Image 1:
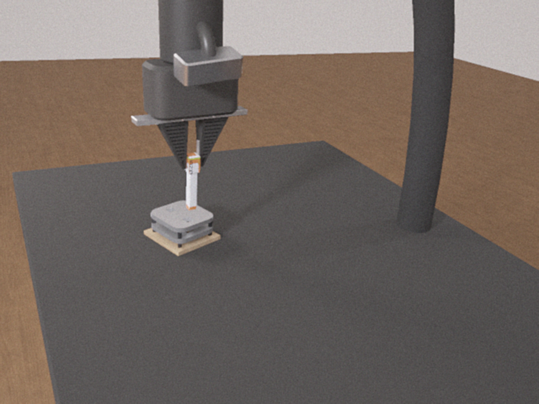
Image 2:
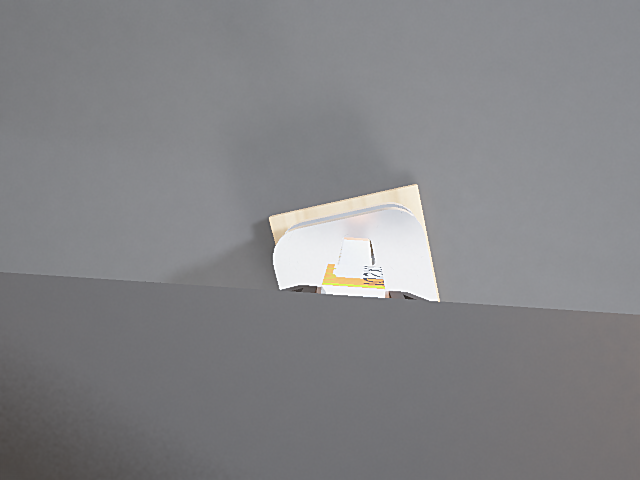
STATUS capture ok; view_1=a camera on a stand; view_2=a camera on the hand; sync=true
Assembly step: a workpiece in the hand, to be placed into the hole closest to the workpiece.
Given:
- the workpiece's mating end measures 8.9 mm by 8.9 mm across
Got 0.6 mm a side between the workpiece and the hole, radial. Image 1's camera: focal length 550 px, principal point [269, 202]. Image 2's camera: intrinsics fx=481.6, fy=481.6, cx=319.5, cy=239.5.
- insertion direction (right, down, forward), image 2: [0.08, -0.21, 0.97]
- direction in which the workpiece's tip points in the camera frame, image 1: [-0.08, 0.89, 0.44]
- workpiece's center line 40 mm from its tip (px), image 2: [353, 284]
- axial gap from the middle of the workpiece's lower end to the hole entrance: 16.6 mm
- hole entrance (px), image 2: [359, 254]
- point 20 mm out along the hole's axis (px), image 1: [188, 203]

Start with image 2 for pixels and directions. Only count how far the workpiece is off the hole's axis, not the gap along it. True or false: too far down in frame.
False
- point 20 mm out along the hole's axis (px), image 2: [359, 268]
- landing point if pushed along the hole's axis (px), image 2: [355, 240]
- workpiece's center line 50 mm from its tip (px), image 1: [192, 167]

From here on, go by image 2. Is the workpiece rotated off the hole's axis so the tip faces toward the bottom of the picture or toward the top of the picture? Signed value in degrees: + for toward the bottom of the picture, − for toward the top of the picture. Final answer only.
2

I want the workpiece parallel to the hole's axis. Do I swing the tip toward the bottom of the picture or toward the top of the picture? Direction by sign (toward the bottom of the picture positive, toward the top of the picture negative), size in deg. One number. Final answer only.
-2

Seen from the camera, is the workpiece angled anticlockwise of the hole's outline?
No

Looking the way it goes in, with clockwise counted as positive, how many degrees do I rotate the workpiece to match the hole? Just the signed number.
-16
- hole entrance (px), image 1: [188, 219]
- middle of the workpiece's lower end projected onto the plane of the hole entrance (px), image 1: [191, 221]
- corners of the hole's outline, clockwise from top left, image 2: [342, 243], [370, 237], [376, 264], [348, 270]
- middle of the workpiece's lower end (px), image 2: [355, 251]
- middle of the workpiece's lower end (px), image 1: [191, 208]
